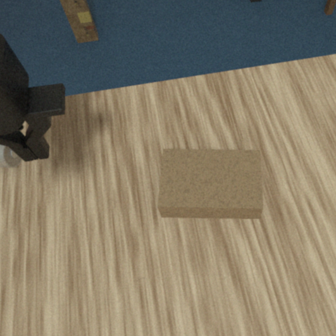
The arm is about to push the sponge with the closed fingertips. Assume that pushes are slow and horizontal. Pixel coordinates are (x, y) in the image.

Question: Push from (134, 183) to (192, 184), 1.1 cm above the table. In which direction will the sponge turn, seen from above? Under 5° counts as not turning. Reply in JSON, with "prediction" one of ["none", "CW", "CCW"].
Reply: {"prediction": "none"}
